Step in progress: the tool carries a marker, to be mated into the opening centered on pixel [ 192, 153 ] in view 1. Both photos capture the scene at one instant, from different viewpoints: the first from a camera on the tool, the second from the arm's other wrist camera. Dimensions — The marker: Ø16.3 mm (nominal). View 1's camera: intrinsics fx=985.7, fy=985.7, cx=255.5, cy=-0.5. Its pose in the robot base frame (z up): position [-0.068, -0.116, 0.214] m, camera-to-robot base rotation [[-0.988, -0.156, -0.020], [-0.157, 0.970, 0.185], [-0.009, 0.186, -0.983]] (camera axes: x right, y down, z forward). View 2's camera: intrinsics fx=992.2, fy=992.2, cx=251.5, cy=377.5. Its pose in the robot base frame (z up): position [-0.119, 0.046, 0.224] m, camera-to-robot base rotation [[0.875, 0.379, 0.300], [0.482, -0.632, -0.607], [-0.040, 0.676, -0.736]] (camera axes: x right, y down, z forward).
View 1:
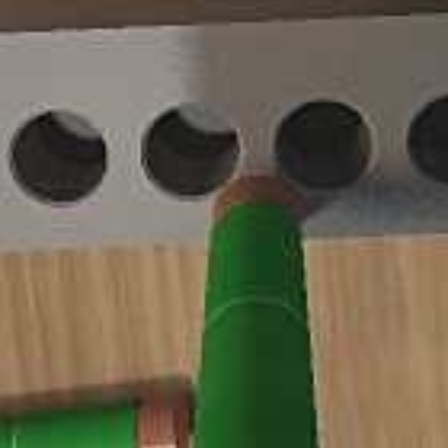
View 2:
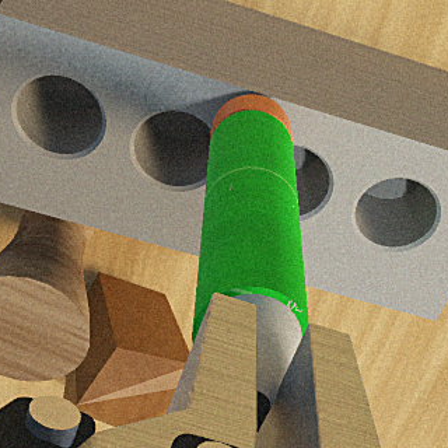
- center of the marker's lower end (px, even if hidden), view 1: (256, 211)
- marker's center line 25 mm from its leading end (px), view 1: (256, 293)
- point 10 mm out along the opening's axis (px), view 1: (188, 172)
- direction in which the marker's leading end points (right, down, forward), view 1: [0.00, -0.32, 0.95]
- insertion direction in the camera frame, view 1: [0.01, -0.19, 0.98]
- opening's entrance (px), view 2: (288, 184)
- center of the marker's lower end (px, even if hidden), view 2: (251, 132)
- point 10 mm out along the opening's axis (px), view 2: (287, 210)
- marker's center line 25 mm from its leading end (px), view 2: (251, 182)
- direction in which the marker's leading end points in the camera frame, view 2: [0.00, -0.57, 0.82]
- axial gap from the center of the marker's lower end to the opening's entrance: 3 mm
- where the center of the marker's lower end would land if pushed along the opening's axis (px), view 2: (251, 125)
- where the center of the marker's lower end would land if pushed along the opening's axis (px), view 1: (256, 205)
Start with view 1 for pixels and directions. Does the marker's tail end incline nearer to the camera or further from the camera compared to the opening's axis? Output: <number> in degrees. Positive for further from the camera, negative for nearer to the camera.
8.1
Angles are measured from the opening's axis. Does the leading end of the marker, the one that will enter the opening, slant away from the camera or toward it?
toward
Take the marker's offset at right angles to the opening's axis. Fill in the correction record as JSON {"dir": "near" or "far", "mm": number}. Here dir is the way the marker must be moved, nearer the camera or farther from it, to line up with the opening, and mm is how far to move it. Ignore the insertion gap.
{"dir": "near", "mm": 9}
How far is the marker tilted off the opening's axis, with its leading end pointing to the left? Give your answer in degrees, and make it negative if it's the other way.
1.4
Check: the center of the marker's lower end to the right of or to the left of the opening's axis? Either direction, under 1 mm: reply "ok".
right
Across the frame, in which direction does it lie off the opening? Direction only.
right
